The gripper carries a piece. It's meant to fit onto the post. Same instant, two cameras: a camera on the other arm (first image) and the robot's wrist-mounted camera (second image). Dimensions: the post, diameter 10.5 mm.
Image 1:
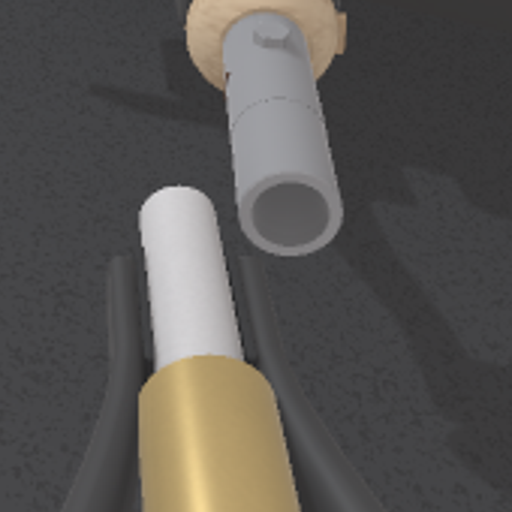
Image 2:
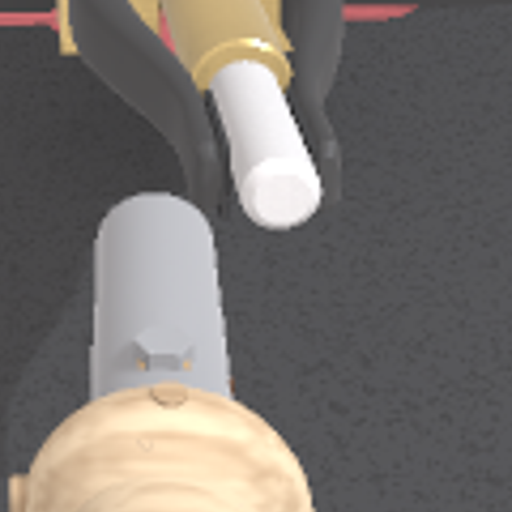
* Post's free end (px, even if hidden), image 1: [176, 211]
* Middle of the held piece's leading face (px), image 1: [290, 214]
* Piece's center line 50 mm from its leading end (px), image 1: [264, 45]
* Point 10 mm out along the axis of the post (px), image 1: [170, 169]
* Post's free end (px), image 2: [282, 198]
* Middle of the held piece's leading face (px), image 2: [154, 244]
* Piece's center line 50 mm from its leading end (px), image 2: [164, 484]
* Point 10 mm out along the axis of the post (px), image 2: [296, 235]
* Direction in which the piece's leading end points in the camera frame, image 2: [0.09, -0.34, 0.94]
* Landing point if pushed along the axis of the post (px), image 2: [151, 227]
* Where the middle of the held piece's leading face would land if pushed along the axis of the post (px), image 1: [296, 234]
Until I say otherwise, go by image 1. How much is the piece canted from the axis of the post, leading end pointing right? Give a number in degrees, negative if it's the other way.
-5
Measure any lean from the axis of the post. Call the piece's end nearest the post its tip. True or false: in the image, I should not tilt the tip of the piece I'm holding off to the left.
True
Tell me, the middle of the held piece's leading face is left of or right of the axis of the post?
Right
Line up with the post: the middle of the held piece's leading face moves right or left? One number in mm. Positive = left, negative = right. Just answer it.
15.6
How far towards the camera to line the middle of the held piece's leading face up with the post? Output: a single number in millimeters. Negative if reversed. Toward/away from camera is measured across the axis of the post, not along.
7.7
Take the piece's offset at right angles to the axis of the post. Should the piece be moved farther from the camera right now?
No
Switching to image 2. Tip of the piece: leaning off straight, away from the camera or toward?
Away
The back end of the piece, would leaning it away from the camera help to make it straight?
Yes
